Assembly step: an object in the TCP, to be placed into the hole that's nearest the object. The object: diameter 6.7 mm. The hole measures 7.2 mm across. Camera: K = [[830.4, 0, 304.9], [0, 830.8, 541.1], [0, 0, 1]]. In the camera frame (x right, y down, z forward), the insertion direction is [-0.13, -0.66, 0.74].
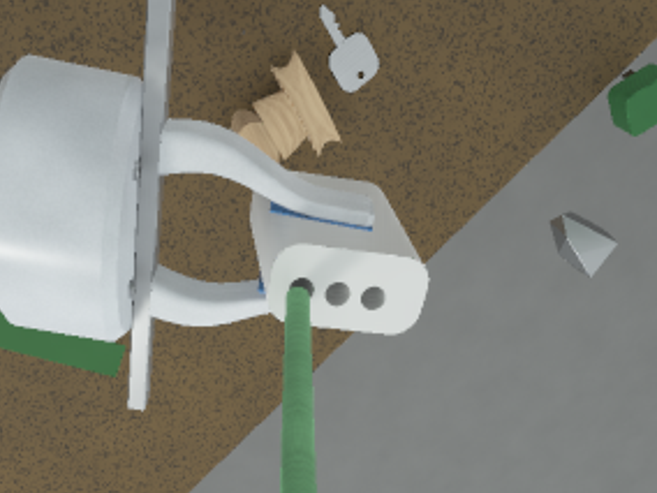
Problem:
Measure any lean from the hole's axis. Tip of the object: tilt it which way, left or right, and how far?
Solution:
5° to the left
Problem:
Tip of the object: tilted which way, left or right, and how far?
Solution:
5° to the right
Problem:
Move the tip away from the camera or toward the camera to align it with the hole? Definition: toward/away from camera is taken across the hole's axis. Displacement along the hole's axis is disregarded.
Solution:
Toward
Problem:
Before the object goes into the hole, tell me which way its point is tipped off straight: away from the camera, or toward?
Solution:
Away
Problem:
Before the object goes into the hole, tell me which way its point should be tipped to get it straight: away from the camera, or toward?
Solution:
Toward
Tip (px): x=297, y=298
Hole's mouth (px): x=301, y=290
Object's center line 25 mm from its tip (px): x=297, y=333
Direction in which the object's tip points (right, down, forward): [-0.01, -0.59, 0.81]
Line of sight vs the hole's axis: 26°
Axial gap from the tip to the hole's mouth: 0.7 mm
